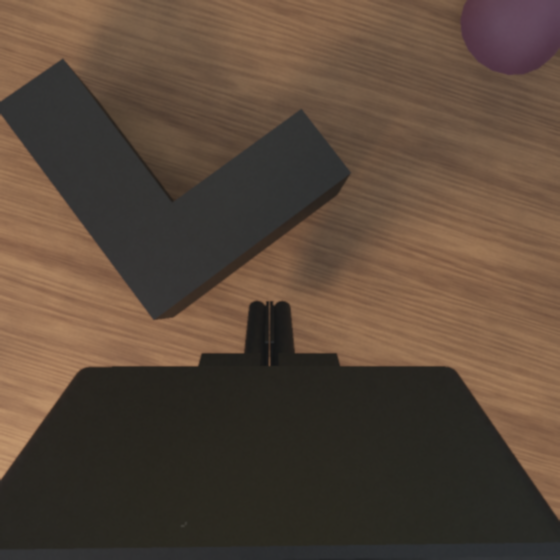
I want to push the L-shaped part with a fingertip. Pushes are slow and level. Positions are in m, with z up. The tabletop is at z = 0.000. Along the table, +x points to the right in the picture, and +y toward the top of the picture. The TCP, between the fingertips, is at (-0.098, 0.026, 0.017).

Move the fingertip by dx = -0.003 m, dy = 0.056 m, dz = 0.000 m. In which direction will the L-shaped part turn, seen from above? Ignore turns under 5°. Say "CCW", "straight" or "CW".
CCW

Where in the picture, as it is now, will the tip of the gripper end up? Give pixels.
(263, 179)

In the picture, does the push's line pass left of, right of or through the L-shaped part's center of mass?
Right of it

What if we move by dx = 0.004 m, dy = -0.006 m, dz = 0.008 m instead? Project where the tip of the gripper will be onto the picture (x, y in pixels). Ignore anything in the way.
(280, 341)

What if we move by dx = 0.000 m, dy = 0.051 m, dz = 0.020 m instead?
(269, 177)
